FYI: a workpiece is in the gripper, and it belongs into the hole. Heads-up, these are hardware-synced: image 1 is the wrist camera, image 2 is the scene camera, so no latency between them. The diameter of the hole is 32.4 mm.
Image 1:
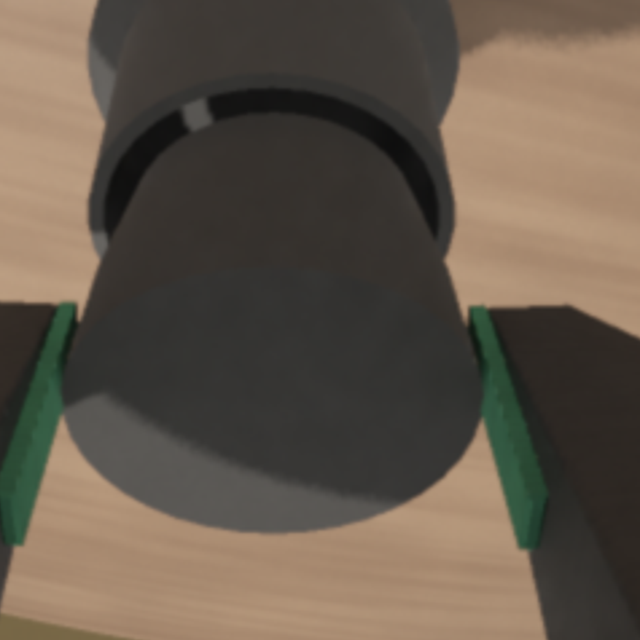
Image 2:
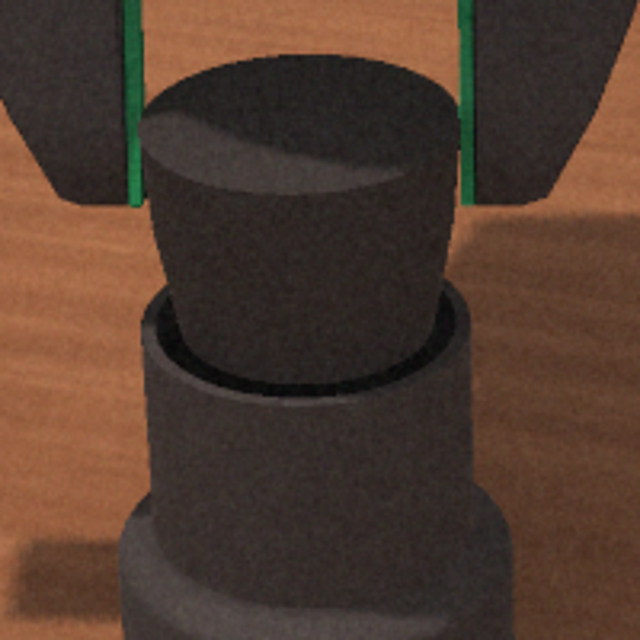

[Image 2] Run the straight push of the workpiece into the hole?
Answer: Yes. It's lined up and straight, so guide it straight in.
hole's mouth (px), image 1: (271, 227)
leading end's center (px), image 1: (273, 229)
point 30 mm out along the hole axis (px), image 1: (268, 478)
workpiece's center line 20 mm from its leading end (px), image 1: (272, 384)
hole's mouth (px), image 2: (304, 320)
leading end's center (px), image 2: (306, 319)
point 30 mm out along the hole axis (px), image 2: (294, 67)
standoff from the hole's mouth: 0.2 mm
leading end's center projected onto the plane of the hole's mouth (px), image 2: (306, 321)
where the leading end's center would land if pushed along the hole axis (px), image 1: (273, 227)
